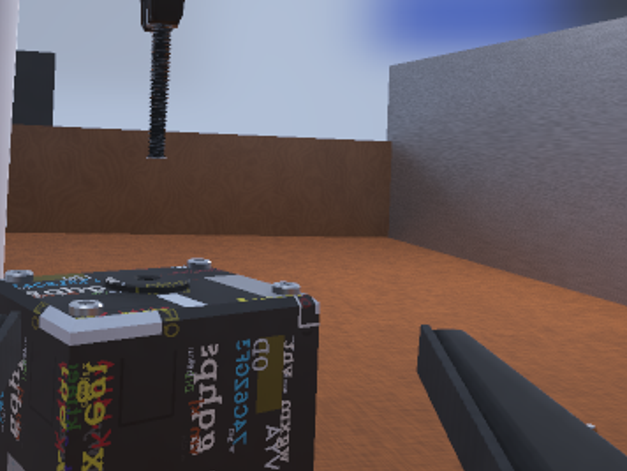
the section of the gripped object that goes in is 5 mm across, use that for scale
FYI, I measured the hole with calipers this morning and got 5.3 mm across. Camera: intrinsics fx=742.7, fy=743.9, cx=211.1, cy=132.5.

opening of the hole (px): (147, 277)
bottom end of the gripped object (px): (156, 158)
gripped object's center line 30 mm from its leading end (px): (161, 33)
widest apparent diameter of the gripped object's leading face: 20 px
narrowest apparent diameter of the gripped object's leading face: 0 px
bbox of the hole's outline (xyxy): [135, 275, 158, 279]
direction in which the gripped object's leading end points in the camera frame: [-0.04, 1.00, -0.02]
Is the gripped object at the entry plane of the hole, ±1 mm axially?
no
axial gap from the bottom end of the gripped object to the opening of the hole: 27.4 mm
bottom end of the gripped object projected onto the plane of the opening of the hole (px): (151, 273)
